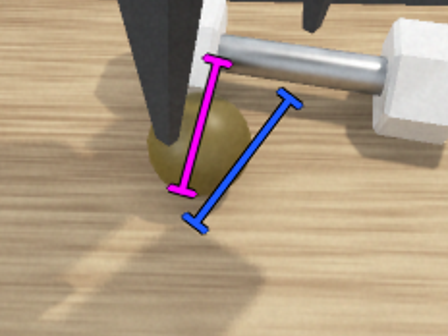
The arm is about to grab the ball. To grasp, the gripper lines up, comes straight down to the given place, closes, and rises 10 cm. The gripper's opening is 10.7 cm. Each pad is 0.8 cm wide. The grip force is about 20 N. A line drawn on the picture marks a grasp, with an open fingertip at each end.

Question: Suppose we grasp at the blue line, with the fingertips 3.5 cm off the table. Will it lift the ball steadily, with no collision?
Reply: No
